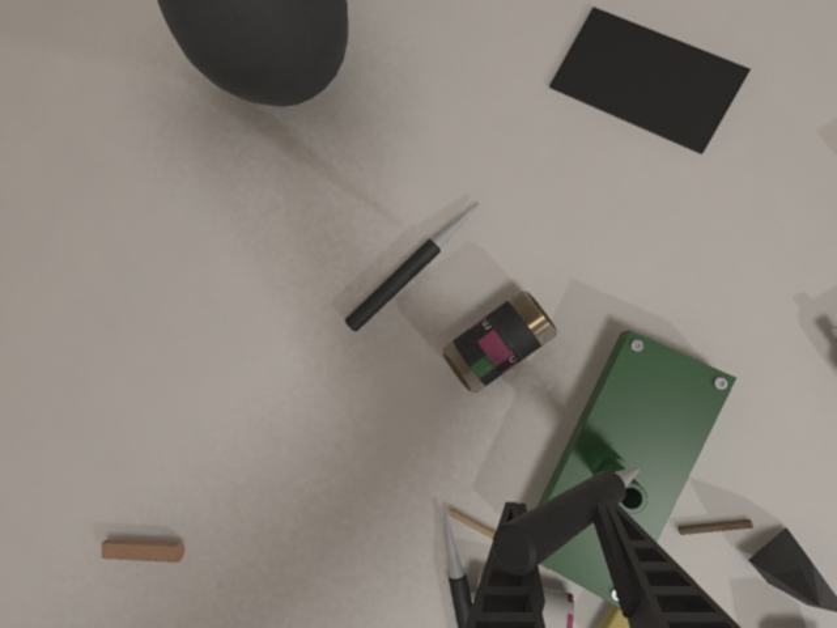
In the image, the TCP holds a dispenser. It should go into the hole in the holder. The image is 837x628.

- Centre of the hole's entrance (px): (631, 498)
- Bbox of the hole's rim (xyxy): [619, 487, 642, 509]
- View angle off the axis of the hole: 18°
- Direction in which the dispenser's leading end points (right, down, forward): [0.60, 0.07, 0.80]
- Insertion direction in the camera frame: [0.19, 0.07, 0.98]
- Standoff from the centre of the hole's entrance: 2.2 mm
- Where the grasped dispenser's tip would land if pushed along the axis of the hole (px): (636, 467)
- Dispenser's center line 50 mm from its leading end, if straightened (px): (681, 512)
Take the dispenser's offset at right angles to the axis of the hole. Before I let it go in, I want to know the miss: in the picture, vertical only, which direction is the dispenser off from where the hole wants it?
Up
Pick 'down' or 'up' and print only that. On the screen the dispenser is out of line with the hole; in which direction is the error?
up
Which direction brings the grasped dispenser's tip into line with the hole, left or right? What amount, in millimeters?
Left, 1.9 mm
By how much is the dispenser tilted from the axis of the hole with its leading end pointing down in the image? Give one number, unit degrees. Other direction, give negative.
+1
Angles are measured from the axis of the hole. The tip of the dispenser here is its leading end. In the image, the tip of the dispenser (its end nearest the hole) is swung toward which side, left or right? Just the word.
right
